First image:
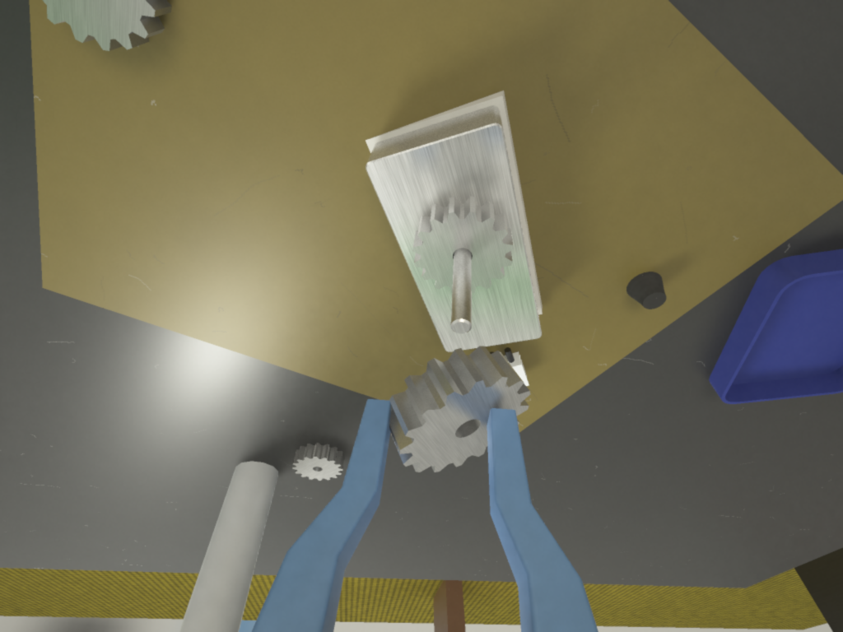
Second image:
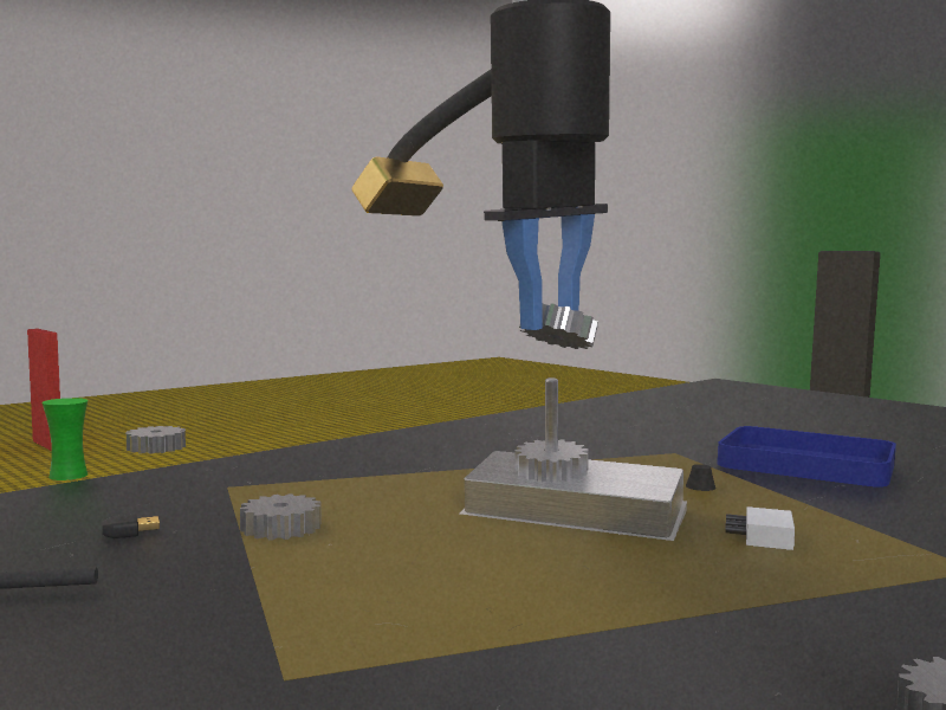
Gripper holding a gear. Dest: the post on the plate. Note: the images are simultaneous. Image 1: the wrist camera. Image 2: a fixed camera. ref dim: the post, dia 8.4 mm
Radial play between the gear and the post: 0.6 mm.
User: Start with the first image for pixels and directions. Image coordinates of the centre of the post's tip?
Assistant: [461, 327]

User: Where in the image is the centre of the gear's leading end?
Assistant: [449, 396]

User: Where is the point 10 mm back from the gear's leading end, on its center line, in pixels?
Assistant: [462, 418]

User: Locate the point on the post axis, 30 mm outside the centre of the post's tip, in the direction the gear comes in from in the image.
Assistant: [460, 390]

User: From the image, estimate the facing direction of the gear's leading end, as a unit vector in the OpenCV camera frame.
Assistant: [-0.39, -0.62, 0.68]

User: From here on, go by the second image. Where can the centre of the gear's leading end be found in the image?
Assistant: [555, 337]

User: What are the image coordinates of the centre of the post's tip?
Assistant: [551, 379]

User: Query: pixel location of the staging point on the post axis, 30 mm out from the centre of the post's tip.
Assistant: [551, 333]

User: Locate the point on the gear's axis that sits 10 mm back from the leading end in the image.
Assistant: [559, 322]

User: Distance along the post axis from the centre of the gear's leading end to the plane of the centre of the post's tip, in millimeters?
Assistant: 29.0 mm

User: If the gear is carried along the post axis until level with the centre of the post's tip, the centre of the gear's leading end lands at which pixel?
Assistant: [555, 381]

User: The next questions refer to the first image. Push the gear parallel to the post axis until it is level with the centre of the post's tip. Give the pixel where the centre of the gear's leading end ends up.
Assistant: [451, 336]

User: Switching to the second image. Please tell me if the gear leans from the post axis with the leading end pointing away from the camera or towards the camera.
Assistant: Towards

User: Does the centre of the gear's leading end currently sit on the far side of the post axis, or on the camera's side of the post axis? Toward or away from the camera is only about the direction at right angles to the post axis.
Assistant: Camera's side

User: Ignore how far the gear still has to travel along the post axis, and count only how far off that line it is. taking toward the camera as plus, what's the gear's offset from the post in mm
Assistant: +6.0 mm

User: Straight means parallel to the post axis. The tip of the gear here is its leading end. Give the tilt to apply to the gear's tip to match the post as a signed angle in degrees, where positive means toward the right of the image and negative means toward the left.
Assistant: +13°

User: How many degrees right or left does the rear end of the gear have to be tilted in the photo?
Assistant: 13° left.

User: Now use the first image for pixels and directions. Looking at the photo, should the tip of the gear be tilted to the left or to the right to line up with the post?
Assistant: To the right.
